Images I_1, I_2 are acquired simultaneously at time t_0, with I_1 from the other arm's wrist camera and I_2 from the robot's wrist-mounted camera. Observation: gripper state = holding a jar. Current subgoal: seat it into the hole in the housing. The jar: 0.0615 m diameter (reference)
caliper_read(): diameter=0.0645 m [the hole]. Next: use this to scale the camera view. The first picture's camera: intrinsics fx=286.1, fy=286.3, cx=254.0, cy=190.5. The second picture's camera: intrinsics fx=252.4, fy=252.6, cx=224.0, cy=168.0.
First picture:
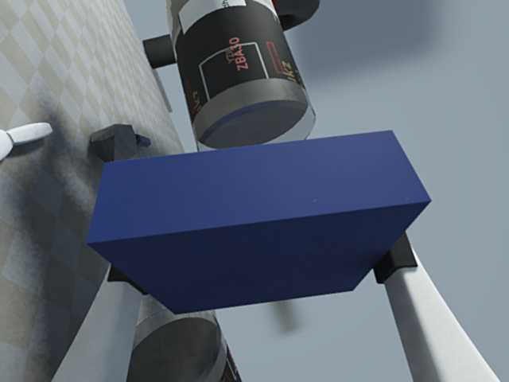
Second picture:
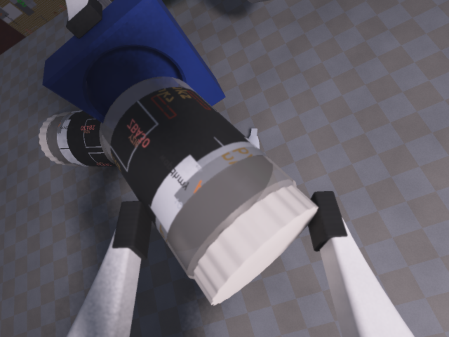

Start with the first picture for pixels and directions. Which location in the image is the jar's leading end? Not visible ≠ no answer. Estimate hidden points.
(258, 142)
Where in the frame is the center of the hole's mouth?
(265, 213)
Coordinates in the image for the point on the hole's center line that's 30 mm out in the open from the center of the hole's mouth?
(257, 163)
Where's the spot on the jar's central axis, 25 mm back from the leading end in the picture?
(245, 101)
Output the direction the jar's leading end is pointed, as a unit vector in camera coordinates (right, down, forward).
[0.27, 0.92, -0.29]
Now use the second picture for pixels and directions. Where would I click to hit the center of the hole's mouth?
(138, 93)
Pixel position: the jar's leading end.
(153, 123)
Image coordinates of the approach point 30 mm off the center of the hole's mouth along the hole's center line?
(145, 122)
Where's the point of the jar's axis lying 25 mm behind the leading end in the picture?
(175, 149)
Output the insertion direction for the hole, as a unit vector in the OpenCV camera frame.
[-0.32, -0.77, 0.55]
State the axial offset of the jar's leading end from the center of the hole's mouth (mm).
38
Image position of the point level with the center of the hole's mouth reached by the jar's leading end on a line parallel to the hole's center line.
(144, 86)
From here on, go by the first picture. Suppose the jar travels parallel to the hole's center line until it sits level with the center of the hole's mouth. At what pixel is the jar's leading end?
(269, 205)
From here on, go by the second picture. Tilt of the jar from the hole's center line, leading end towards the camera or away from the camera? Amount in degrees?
2° away
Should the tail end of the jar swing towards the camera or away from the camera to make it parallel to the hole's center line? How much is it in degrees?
2° away
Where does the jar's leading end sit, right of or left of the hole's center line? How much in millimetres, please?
5 mm right
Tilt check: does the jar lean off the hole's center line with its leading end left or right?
Left
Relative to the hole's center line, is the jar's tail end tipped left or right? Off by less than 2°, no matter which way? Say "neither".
Right
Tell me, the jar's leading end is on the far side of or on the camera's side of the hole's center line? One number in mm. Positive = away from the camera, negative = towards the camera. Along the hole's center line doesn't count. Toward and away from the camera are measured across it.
-5
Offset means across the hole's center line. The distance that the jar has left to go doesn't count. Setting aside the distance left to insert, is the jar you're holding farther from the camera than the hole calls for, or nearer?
Nearer
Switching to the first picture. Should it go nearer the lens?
No
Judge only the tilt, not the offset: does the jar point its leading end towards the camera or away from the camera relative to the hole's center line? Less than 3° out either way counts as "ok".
Away
